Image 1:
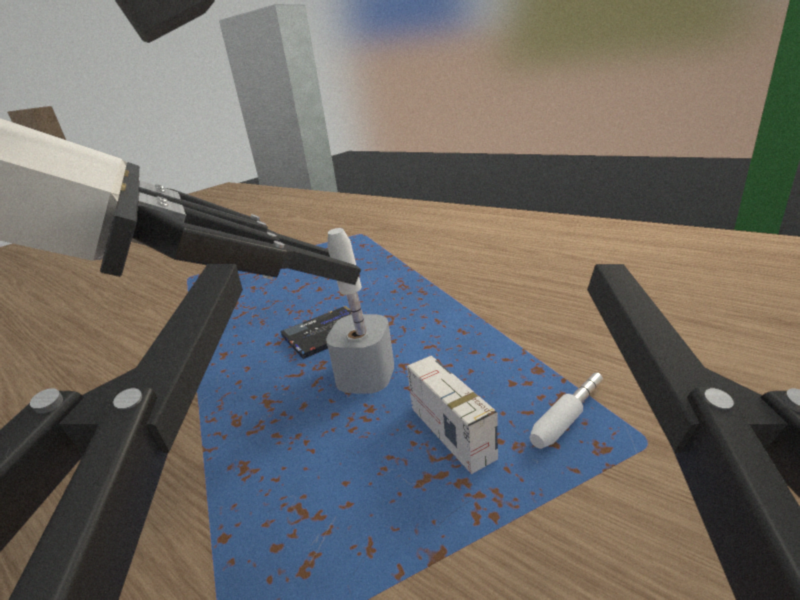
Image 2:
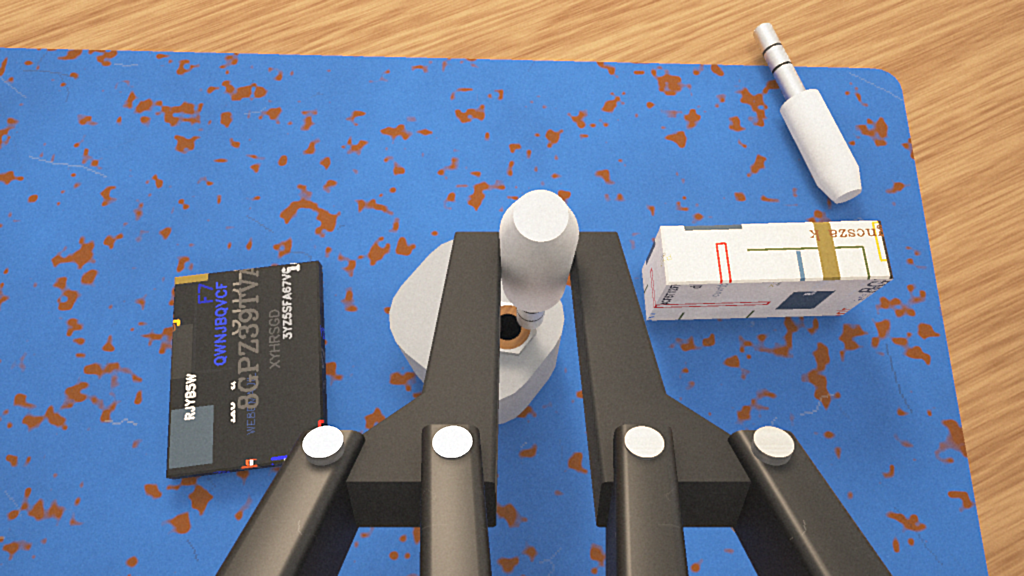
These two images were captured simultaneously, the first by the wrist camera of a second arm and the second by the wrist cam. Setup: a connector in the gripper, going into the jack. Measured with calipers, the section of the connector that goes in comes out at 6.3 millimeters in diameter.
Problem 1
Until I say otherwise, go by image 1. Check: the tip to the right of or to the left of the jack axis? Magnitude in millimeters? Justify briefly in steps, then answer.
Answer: Tip at (361, 332), jack at (356, 333)
Gap along the axis ≈ 2.7 mm
Pushed straight in, it lands at (362, 336)
Its miss has a component of 5.2 px right
Scale that way ≈ 1.69 px/mm
Offset = 5.2 / 1.69 = 3.1 mm
Final answer: 3.1 mm right

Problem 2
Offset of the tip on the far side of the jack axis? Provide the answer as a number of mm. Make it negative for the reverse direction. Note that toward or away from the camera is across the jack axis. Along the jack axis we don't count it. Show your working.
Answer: Image 1: tip at (361, 332), jack at (356, 333)
Image 2: tip at (530, 317), jack at (507, 327)
Let g be the gap along the axis, d the offset away from image 1's camera, and s the offset to the right in image 1
s ≈ 3.1 mm
In image 1 it looks 0.0 mm out along the axis: 0.86 g + 0.51 d = 0.0
In image 2 it looks 5.4 mm across the axis (right is positive): -0.93 d + 0.36 s = 5.4
Solving: g = 2.7 mm, d = -4.6 mm
Final answer: -4.6

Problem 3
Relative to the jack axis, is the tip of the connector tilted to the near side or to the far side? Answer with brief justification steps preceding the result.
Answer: If it were straight, the connector would be seen about 59° from end-on
It's seen about 57° from end-on
Its upper end leans 59 - 57 = 2° to the near side, so its tip points to the far side
Final answer: far side

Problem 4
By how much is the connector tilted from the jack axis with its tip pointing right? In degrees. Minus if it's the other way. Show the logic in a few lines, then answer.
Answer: Tip at (361, 332)
50 mm back along its center line: (342, 256)
If it were straight, that would be at (348, 254)
The difference has a component of 6.5 px left
At about 1.87 px/mm, that's 6.5 / 1.87 = 3.5 mm
Its upper end leans asin(3.5 / 50) = 4° that way, so its tip points right
Final answer: 4
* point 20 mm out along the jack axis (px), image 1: (351, 304)
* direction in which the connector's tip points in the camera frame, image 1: [0.17, 0.85, 0.49]
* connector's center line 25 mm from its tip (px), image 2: (533, 288)
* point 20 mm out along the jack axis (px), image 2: (505, 299)
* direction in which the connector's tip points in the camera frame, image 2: [0.00, 0.27, 0.96]
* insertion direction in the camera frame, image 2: [0.01, 0.34, 0.94]
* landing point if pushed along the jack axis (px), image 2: (529, 320)

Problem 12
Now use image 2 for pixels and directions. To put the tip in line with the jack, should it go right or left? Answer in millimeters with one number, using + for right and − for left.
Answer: -5.3

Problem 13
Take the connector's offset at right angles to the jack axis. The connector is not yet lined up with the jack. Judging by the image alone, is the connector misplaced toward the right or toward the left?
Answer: Toward the right
